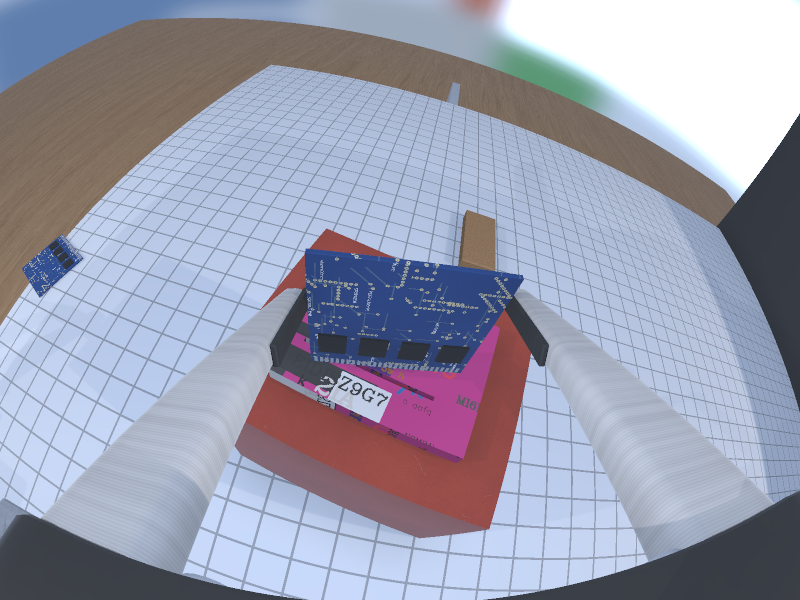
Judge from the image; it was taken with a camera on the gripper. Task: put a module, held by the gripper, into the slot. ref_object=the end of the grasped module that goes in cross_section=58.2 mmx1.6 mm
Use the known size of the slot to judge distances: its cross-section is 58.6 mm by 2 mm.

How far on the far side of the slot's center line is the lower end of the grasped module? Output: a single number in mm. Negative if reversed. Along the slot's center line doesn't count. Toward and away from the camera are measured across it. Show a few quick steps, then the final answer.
Leading end at (387,366), slot at (368,369)
Gap along the axis ≈ 9.7 mm
Pushed straight in, it lands at (382,377)
Its miss has a component of 2.0 px closer to the camera
Scale that way ≈ 2.18 px/mm
Offset = 2.0 / 2.18 = 0.9 mm
=> -0.9
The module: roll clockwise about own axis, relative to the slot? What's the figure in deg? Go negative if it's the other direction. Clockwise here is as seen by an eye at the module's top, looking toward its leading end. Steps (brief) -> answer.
Across its leading end, its midline runs from (313,359) to (458,371)
Matched to the slot, that would run from (321,336) to (455,394)
So it's rolled about 21° counterclockwise
=> -21
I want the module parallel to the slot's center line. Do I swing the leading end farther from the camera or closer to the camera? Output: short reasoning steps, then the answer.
If it were straight, the module would be seen about 29° from end-on
It's seen about 27° from end-on
Its top leans 29 - 27 = 2° closer to the camera, so its leading end points farther from the camera
=> Closer
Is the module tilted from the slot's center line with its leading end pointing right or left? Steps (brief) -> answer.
Leading end at (387,366)
50 mm back along its center line: (413,285)
If it were straight, that would be at (421,283)
The difference has a component of 7.4 px left
At about 3.65 px/mm, that's 7.4 / 3.65 = 2.0 mm
Its top leans asin(2.0 / 50) = 2° that way, so its leading end points right
=> Right
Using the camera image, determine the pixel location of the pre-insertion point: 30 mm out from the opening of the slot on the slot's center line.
(380,330)
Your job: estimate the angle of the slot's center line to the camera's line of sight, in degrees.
28
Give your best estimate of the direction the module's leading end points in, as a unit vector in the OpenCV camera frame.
[-0.17, 0.59, 0.79]
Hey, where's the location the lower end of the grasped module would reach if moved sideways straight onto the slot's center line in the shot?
(371,358)
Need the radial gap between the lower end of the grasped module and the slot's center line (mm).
6.7
